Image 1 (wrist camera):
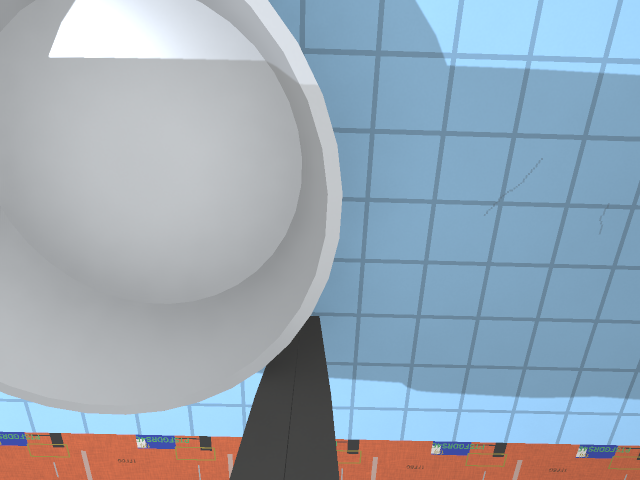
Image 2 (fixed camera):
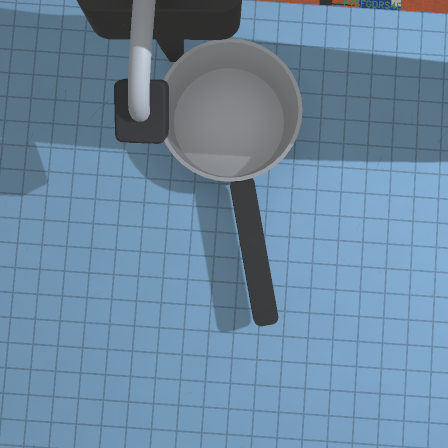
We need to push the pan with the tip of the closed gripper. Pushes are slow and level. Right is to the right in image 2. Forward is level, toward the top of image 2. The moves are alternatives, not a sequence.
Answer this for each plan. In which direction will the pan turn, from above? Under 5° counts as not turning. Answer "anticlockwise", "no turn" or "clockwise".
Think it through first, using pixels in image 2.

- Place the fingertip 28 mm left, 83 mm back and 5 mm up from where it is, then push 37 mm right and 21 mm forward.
Center of mass: (231, 128)
Path: (146, 137) to (185, 116)
Looking along the push, its line passes 34 mm left of the center of mass.
Pushing on the left turns it clockwise.
Answer: clockwise

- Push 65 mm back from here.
Center of mass: (231, 128)
Path: (177, 55) to (176, 120)
Looking along the push, its line passes 53 mm right of the center of mass.
Pushing on the right turns it counterclockwise.
Answer: anticlockwise

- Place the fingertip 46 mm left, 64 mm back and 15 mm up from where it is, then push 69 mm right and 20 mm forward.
Center of mass: (231, 128)
Path: (126, 115) to (200, 94)
Looking along the push, its line passes 39 mm left of the center of mass.
Pushing on the left turns it clockwise.
Answer: clockwise

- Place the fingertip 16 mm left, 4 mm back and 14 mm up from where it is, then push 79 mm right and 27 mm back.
Center of mass: (231, 128)
Path: (158, 54) to (241, 81)
Looking along the push, its line passes 46 mm left of the center of mass.
Pushing on the left turns it clockwise.
Answer: clockwise

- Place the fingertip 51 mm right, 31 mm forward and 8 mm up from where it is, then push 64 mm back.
Center of mass: (231, 128)
Path: (229, 21) to (229, 86)
Looking along the push, its line passes 1 mm right of the center of mass.
That leaves almost no lever to turn it.
Answer: no turn

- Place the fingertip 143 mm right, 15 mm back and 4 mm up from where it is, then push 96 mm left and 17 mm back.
Center of mass: (231, 128)
Path: (324, 69) to (224, 85)
Looking along the push, its line passes 44 mm right of the center of mass.
Pushing on the right turns it counterclockwise.
Answer: anticlockwise

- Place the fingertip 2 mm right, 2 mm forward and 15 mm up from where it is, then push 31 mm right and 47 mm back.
Center of mass: (231, 128)
Path: (177, 47) to (209, 95)
The line of the push goes through the center of mass.
That leaves almost no lever to turn it.
Answer: no turn

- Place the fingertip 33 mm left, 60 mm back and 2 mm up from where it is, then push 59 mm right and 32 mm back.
Center of mass: (231, 128)
Path: (142, 114) to (203, 147)
Looking along the push, its line passes 27 mm right of the center of mass.
Pushing on the right turns it counterclockwise.
Answer: anticlockwise
